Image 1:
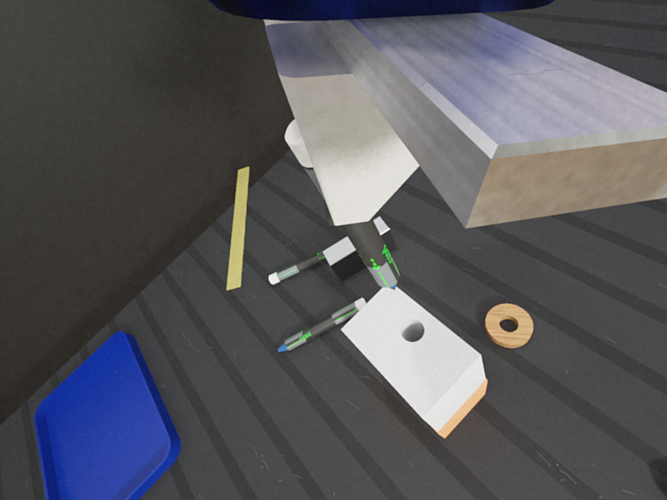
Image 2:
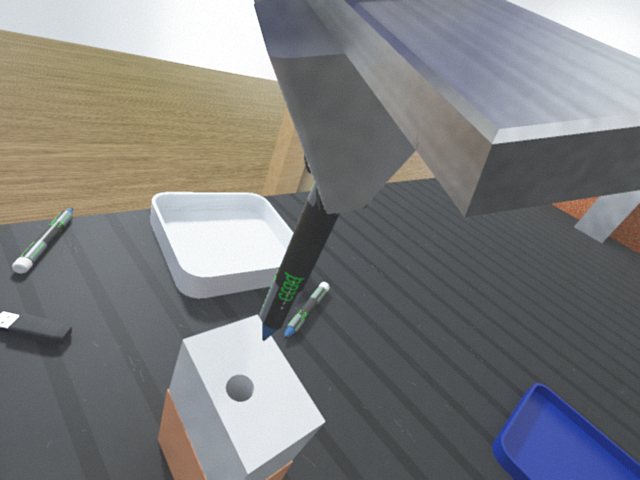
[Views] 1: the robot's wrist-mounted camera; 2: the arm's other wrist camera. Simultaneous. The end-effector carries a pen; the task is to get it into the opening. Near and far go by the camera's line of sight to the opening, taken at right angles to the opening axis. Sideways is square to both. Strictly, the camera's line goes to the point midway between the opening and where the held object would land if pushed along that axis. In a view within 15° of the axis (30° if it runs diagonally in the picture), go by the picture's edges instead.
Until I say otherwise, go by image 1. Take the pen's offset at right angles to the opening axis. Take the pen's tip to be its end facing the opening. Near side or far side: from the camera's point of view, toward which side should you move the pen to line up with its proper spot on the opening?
Near side
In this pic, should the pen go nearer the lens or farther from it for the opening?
Nearer
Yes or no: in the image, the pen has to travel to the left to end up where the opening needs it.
Yes
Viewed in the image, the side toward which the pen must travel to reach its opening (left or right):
Left
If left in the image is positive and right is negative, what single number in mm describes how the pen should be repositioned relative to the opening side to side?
+2 mm
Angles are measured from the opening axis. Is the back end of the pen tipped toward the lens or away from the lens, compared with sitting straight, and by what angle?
Toward the lens, 3°
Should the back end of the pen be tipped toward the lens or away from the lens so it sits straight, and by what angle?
Away from the lens, 3°
